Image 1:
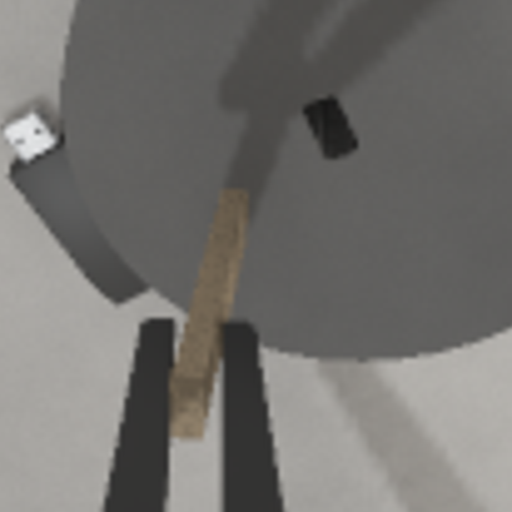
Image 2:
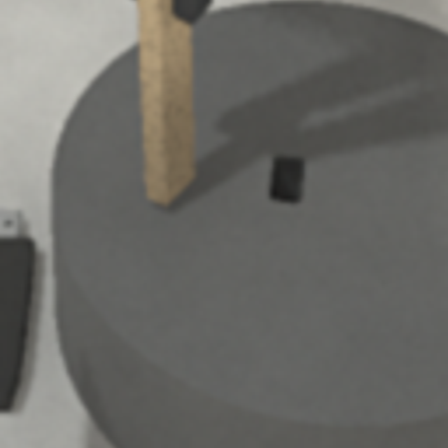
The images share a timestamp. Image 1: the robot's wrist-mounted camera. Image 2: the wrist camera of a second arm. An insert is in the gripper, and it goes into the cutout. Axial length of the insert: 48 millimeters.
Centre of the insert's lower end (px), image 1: (233, 215)
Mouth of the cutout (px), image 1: (331, 129)
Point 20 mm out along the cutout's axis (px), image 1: (342, 203)
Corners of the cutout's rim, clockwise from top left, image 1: (301, 108), (335, 94), (361, 150), (327, 163)
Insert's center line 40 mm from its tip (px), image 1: (196, 369)
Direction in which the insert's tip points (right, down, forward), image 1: [0.20, -0.37, 0.91]
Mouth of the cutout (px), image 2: (287, 178)
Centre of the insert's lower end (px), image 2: (171, 185)
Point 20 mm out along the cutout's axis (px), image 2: (298, 87)
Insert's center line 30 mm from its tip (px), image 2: (164, 24)
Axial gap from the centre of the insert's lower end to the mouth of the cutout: 2.1 mm
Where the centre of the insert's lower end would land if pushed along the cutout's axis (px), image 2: (170, 194)
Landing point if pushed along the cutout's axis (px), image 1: (233, 208)
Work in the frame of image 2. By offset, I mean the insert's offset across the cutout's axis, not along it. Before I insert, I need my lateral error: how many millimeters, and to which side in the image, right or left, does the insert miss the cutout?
17.9 mm, left
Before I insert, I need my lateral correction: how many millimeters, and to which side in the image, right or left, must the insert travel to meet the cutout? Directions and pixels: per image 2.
17.9 mm, right
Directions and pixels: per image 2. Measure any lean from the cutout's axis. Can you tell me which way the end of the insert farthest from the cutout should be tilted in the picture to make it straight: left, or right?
Right
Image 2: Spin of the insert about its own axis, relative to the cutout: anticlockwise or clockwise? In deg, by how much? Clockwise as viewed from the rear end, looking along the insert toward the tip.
Clockwise, 25°
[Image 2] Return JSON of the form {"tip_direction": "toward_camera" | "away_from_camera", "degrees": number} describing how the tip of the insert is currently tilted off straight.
{"tip_direction": "toward_camera", "degrees": 7}
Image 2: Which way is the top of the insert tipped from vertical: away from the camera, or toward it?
away
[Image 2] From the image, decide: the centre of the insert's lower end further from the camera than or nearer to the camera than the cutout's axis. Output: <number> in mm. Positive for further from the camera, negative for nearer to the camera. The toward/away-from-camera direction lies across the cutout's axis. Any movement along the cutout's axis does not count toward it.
-5.4
